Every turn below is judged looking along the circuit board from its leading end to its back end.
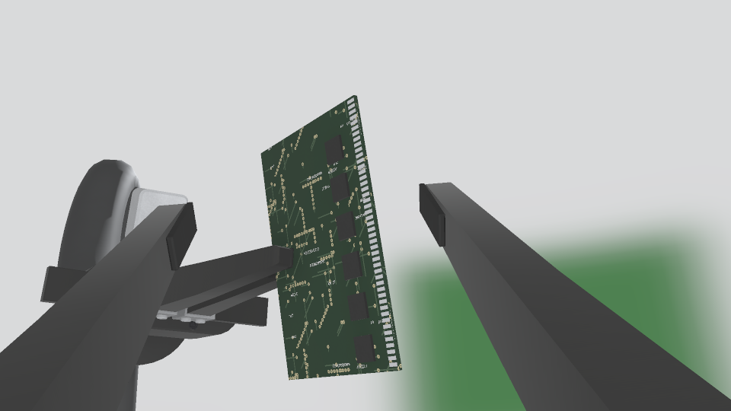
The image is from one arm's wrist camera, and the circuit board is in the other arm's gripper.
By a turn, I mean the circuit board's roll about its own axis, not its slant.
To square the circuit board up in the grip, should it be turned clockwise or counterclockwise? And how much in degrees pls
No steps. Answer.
clockwise, 12 degrees
